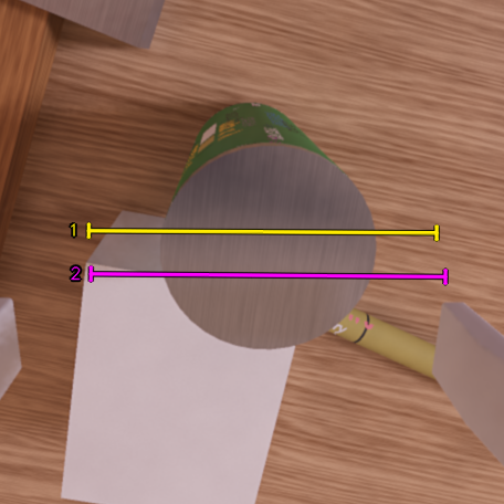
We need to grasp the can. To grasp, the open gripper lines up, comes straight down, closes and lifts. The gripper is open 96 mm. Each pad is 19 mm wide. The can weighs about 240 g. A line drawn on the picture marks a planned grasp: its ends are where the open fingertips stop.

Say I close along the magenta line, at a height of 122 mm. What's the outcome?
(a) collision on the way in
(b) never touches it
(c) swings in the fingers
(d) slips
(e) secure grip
e
